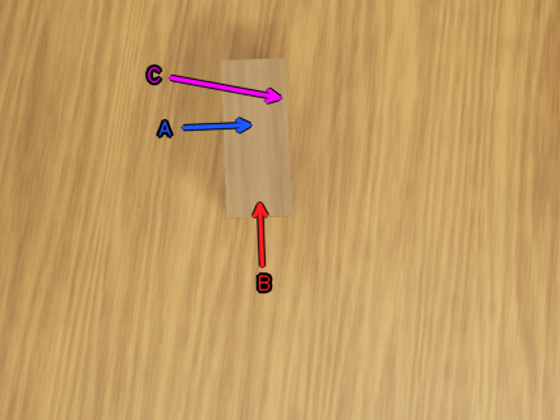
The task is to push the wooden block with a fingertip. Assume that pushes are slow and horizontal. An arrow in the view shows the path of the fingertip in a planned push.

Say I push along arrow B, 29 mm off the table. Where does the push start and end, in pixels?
From [262, 265] to [259, 204]

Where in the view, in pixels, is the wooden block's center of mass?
[256, 142]

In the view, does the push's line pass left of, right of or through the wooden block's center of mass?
Through it

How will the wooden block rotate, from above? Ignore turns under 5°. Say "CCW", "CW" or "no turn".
no turn
